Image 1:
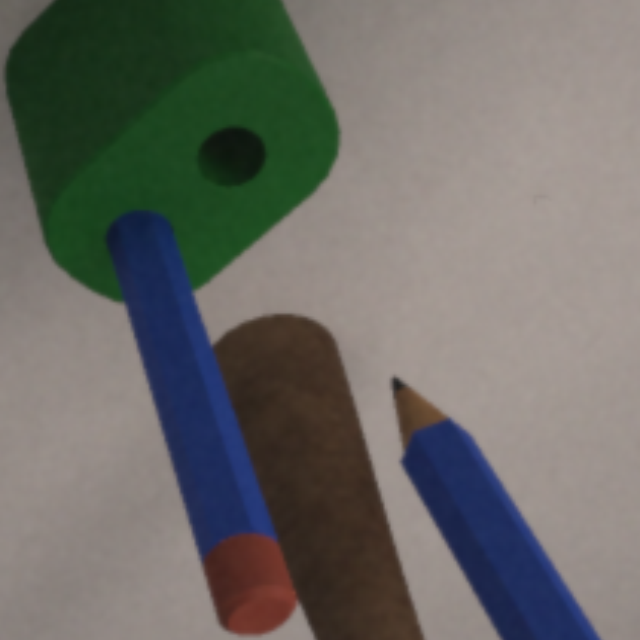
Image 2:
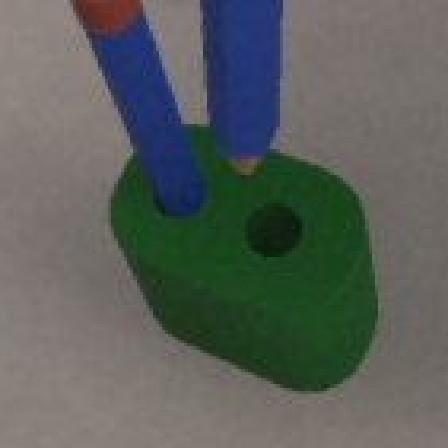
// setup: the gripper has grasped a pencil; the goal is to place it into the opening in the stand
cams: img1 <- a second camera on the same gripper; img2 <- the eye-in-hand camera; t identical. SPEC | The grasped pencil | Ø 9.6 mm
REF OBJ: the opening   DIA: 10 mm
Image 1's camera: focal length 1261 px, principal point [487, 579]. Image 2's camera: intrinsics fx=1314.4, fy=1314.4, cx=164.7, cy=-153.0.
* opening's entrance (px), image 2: [273, 230]
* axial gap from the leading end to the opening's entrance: 44 mm
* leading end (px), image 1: [394, 379]
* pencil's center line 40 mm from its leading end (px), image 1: [525, 597]
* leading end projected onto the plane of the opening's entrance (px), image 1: [303, 172]
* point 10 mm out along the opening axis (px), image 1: [249, 200]
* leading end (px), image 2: [244, 176]
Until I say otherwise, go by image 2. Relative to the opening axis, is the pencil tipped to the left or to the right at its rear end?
right
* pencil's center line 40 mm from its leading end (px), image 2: [242, 27]
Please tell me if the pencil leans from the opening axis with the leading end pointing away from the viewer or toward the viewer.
away
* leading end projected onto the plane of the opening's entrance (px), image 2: [278, 293]
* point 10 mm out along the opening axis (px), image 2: [266, 205]
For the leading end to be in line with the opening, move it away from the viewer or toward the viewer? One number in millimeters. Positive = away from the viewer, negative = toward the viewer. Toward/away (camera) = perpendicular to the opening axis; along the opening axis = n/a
11
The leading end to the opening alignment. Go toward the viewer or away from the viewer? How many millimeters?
away, 11 mm
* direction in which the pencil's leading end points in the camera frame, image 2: [0.05, 0.64, 0.77]
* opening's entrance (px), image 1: [231, 157]
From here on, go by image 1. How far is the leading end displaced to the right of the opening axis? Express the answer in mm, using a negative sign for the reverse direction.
9
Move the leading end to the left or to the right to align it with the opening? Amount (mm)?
left, 9 mm
